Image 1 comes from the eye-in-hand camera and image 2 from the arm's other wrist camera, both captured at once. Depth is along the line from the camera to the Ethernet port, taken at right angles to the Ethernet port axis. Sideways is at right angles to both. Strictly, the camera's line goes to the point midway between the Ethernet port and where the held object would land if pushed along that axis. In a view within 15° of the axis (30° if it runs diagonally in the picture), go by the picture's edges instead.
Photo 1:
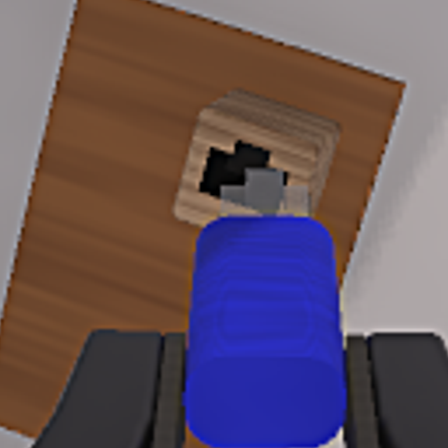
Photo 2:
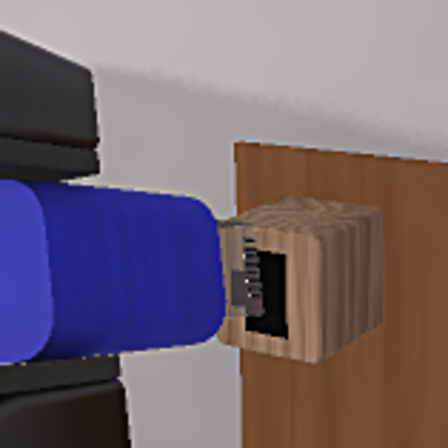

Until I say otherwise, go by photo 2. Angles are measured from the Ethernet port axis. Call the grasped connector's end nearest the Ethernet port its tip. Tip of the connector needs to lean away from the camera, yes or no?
No

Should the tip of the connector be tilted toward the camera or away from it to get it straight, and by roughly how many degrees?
Toward the camera, 14°

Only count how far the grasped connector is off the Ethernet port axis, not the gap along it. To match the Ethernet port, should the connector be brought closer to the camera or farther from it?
Farther

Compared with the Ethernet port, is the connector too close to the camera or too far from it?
Too close

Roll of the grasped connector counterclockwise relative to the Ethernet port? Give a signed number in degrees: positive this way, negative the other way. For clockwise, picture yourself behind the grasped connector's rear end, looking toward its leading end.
14

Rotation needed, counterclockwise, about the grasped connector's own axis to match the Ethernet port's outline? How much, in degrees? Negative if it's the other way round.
-14

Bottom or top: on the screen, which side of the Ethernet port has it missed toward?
top

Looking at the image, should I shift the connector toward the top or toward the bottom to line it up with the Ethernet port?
Shift it toward the bottom of the image.

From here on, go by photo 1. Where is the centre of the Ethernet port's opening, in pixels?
[243, 182]

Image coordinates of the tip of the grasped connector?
[264, 206]

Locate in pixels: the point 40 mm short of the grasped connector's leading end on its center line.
[265, 358]

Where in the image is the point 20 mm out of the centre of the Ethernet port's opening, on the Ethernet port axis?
[204, 216]

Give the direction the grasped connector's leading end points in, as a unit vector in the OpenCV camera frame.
[0.01, -0.51, 0.86]

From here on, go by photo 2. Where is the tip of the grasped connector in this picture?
[236, 271]

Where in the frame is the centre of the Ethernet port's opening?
[265, 293]

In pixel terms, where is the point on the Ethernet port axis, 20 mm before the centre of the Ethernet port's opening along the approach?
[176, 337]

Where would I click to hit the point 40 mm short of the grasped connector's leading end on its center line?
[56, 272]

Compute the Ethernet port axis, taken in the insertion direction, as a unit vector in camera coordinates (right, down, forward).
[0.66, -0.25, 0.71]

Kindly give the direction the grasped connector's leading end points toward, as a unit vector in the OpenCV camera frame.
[0.56, 0.00, 0.83]

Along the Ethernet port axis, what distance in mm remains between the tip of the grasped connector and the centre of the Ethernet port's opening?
7.1 mm

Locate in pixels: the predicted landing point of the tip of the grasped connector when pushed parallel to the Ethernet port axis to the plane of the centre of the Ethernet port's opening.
[266, 258]

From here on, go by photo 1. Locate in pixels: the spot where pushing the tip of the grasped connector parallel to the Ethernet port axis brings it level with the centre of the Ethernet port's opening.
[276, 195]
